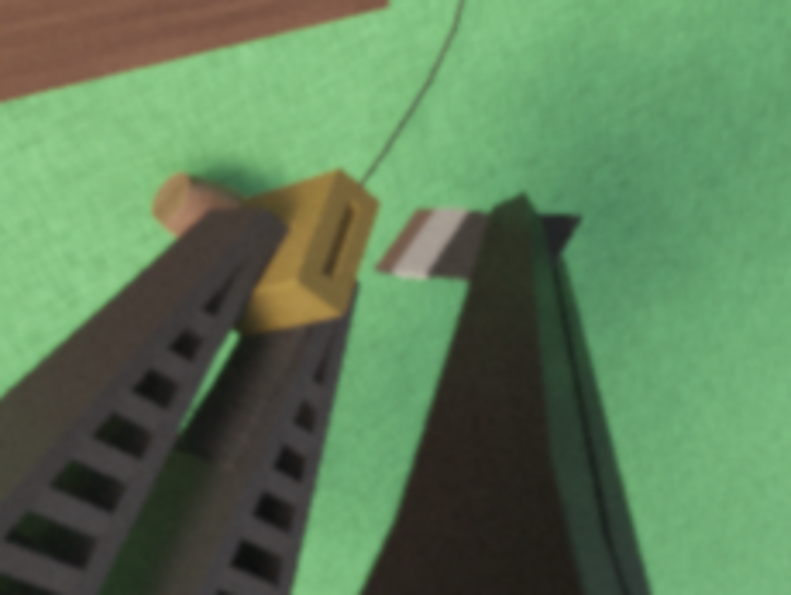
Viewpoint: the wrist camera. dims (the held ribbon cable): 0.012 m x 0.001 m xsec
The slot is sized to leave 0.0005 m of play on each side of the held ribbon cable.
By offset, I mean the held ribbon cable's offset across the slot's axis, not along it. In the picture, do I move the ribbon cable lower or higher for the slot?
Move it higher in the picture.
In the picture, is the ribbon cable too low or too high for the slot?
It's too low in the picture.
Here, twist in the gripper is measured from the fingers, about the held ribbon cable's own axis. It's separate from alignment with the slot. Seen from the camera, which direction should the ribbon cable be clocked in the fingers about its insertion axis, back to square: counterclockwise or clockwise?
clockwise
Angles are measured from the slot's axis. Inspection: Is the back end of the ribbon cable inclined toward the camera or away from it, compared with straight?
The back end is inclined 6° toward the camera.
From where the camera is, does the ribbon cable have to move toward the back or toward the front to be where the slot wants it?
back
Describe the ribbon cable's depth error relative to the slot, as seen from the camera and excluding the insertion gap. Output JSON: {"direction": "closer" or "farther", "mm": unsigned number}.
{"direction": "closer", "mm": 1.3}
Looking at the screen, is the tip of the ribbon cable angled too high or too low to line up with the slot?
Too high
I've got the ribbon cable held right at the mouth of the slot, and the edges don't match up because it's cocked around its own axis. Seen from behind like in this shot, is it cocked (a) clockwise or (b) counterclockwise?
a
